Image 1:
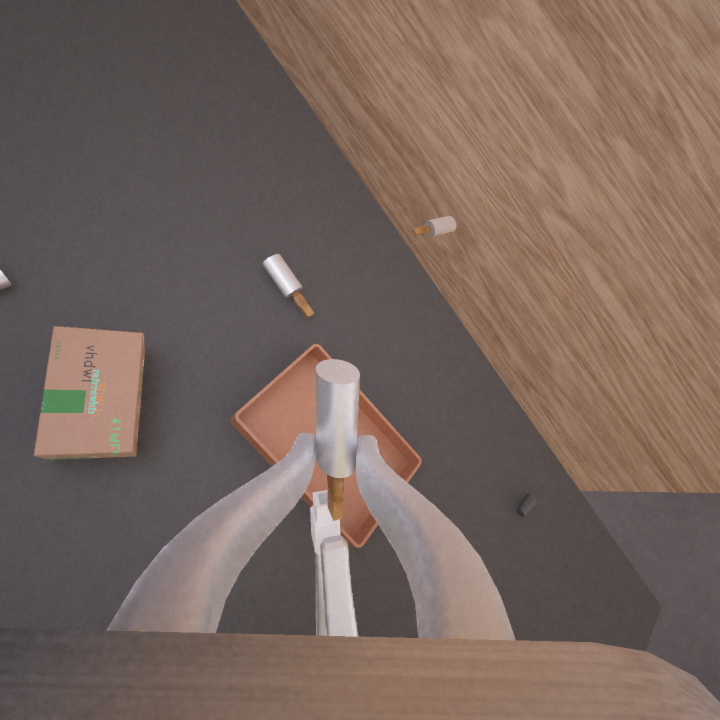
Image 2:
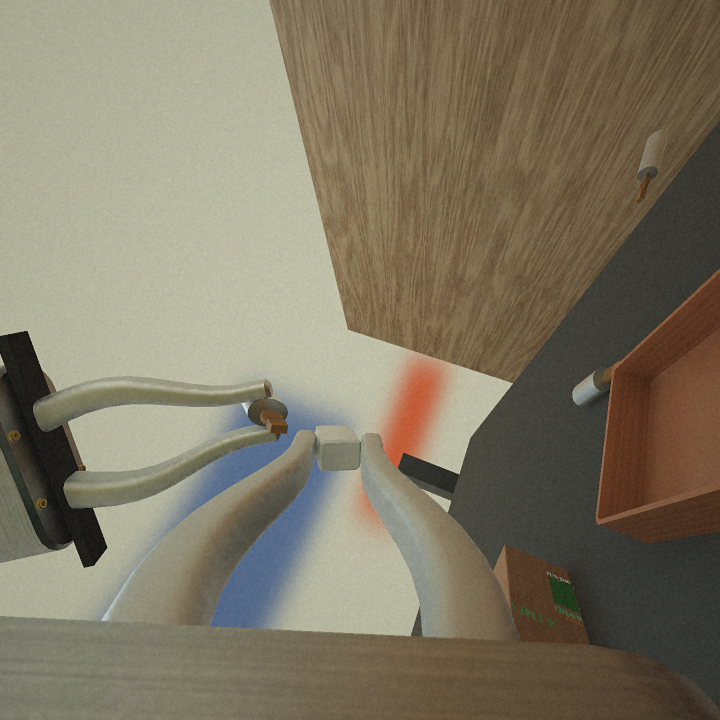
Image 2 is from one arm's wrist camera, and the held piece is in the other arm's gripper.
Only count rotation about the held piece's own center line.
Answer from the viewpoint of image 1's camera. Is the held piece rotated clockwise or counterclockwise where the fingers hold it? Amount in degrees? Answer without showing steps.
21° counterclockwise
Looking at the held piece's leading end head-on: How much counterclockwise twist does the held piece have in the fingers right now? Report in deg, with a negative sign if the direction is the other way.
-21
